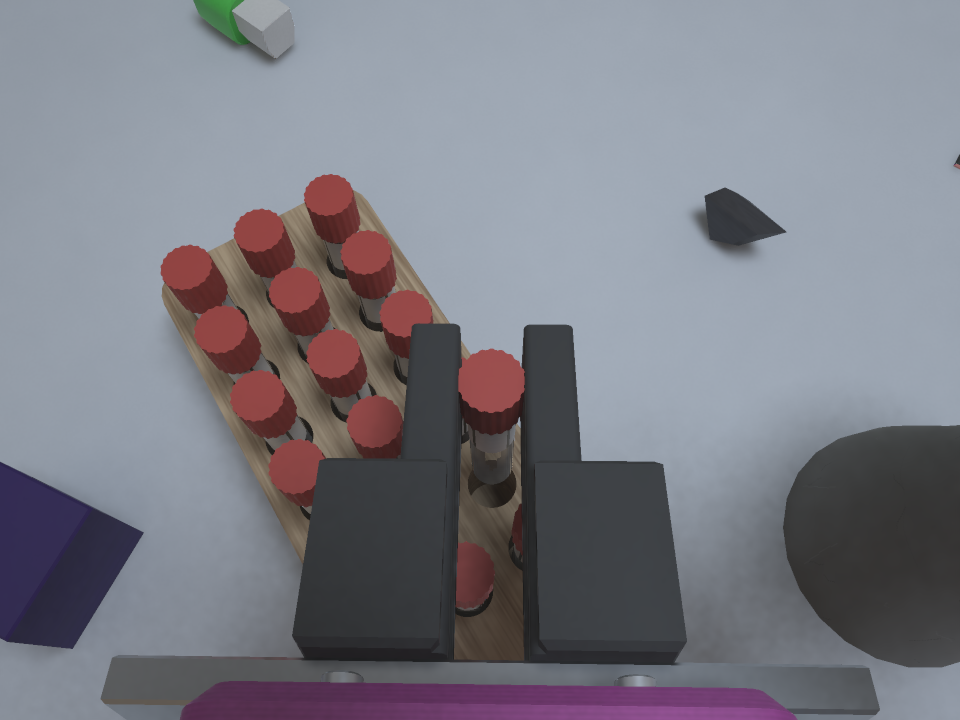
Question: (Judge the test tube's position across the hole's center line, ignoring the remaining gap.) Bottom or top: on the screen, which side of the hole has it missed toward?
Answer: top
